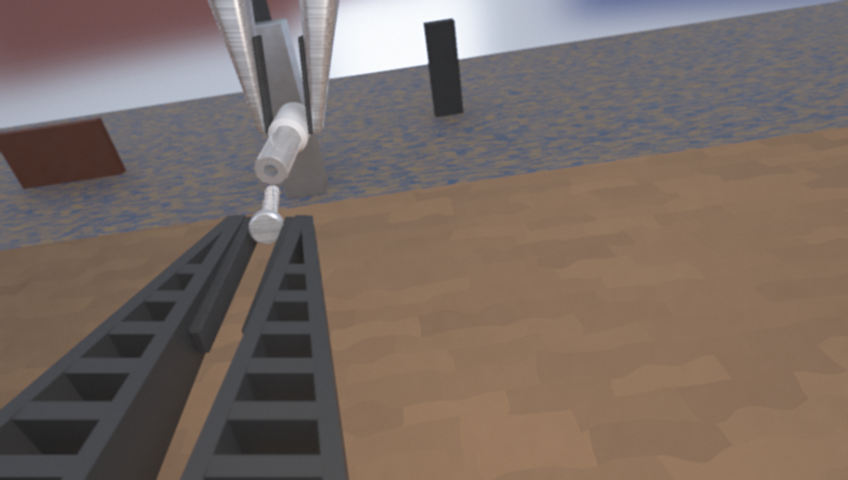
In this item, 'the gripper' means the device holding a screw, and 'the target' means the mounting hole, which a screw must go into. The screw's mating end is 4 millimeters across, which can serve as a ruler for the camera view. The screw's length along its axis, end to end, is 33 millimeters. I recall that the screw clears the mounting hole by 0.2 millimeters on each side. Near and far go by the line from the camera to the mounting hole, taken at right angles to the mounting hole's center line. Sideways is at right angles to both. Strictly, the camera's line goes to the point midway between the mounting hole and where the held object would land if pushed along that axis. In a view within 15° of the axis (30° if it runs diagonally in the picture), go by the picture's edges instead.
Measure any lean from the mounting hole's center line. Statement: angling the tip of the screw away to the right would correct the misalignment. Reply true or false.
true
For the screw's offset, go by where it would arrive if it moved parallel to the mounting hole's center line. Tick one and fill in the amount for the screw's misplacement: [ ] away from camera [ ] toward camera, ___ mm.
Toward camera, 2 mm
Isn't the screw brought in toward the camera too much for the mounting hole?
Yes
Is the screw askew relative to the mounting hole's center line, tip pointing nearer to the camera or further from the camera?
Further
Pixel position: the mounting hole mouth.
(270, 171)
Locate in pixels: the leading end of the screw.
(272, 191)
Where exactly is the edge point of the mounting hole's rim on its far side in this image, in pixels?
(268, 176)
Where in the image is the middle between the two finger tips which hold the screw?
(272, 226)
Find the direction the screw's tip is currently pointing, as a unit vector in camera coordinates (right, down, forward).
[-0.24, -0.35, 0.91]
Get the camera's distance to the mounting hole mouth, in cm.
15.9 cm
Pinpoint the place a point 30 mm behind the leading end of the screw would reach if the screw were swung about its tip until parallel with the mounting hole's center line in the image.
(241, 258)
